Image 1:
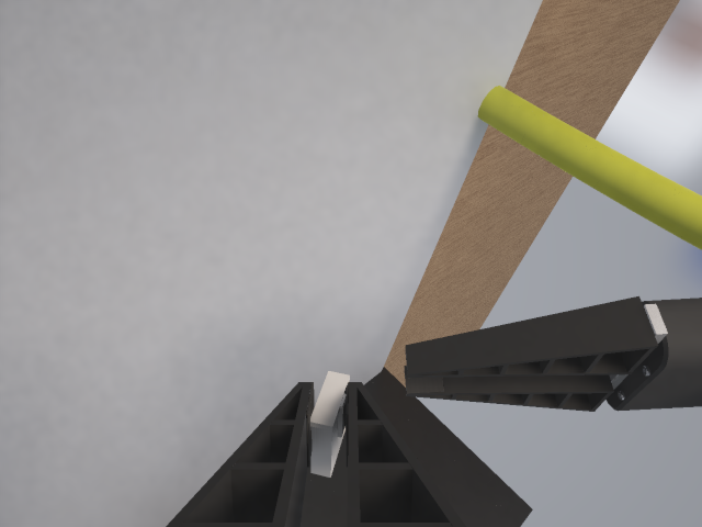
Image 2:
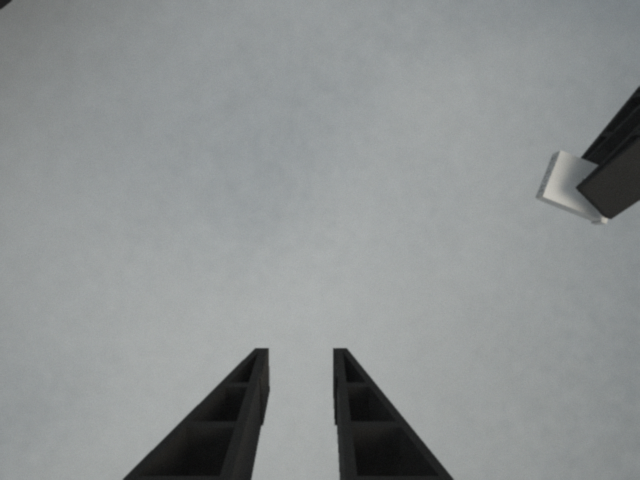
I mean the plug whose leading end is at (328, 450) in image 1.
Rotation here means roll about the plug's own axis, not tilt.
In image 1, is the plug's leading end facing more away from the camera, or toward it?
away

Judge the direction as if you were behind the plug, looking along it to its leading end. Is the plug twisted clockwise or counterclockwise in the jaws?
clockwise

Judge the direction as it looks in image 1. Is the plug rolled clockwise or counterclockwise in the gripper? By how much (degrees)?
14° clockwise

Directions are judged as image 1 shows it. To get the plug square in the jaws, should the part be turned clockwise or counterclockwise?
counterclockwise
